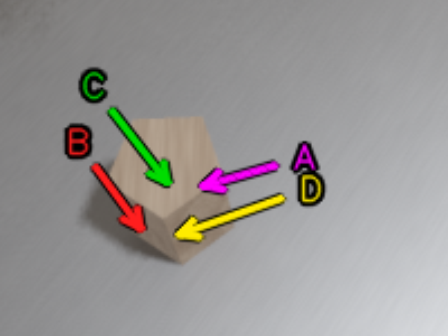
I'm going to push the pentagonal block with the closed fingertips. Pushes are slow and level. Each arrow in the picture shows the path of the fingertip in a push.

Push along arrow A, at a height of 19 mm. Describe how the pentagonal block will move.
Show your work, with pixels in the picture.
The push goes from [274, 165] to [203, 185].
In the picture, it goes mostly left.
The center of mass is at [175, 189]. Projected to the push's height, it's at [176, 193].
The push's line passes through the center of mass.
Pushing left, through the center of mass, slides it with almost no turn.
Answer: It slides along with almost no turn.
